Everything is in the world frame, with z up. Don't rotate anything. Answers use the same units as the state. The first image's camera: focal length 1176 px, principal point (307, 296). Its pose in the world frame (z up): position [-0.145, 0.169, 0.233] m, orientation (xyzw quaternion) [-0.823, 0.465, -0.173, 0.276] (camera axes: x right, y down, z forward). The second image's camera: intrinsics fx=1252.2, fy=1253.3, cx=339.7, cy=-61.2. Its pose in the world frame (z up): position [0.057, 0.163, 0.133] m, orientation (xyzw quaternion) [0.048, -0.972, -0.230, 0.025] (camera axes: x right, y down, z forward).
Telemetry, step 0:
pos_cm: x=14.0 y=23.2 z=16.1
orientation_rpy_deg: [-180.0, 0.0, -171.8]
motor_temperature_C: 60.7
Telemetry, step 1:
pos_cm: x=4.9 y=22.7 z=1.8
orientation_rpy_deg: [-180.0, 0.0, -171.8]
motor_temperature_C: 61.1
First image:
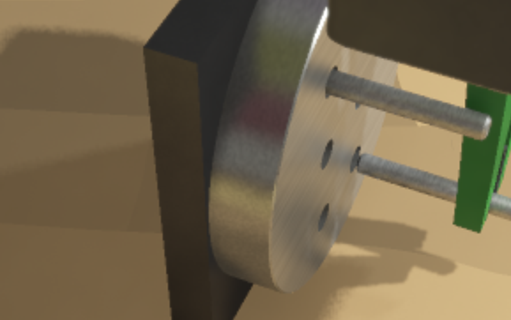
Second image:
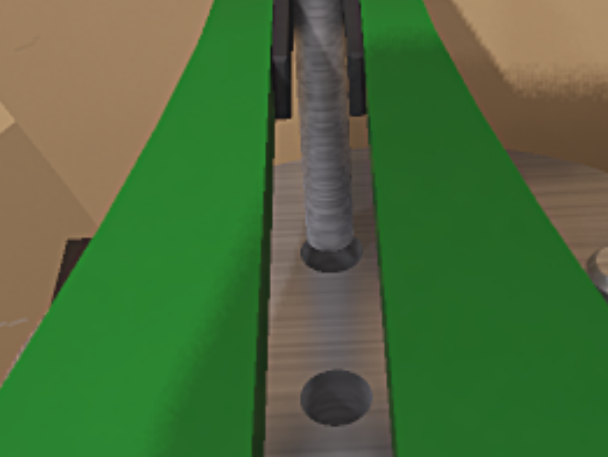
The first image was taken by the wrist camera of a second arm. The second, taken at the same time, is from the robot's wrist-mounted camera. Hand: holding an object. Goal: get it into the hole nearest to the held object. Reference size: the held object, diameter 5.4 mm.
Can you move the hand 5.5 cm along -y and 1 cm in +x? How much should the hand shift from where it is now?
x=1.0 y=-5.5 z=0.0
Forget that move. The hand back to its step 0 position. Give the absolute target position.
x=14.0 y=23.2 z=16.1
